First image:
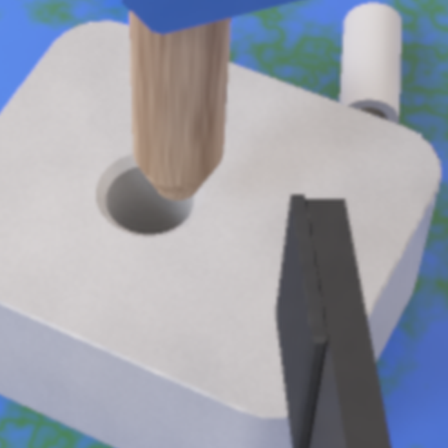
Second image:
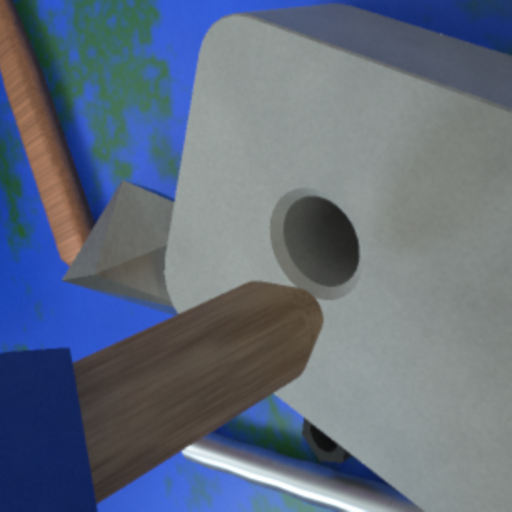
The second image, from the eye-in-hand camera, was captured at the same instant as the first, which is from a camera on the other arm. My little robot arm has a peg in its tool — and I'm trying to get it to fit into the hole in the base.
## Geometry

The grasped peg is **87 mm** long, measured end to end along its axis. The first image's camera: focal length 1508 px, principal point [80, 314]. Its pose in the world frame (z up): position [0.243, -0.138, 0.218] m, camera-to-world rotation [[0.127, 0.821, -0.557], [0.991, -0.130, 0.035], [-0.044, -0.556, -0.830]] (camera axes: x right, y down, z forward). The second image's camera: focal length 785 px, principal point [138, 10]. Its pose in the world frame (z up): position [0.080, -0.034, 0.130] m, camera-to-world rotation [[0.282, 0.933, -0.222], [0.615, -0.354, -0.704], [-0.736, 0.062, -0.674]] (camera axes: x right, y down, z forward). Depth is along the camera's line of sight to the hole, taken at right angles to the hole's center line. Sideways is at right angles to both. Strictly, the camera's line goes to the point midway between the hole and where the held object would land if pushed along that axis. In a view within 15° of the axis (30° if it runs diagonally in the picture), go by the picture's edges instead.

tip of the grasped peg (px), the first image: [177, 182]
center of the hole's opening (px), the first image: [150, 193]
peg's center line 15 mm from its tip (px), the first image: [178, 116]
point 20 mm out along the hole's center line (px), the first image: [149, 109]
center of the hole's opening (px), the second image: [314, 243]
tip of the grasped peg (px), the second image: [303, 311]
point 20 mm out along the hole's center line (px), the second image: [229, 281]
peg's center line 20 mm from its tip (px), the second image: [207, 363]
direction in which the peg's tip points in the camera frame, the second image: [0.74, -0.06, 0.67]
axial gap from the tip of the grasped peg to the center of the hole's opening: 11 mm
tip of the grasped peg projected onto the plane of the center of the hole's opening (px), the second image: [346, 288]
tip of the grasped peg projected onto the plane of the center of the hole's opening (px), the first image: [177, 226]

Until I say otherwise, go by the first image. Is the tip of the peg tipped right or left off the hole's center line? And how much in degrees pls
0 deg

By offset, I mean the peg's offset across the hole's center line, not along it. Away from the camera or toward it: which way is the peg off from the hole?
toward

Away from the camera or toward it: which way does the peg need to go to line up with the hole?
away

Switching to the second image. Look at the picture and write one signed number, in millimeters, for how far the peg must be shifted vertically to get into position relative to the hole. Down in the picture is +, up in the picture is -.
-8 mm

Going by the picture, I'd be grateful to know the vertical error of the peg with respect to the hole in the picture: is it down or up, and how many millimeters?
Down, 8 mm
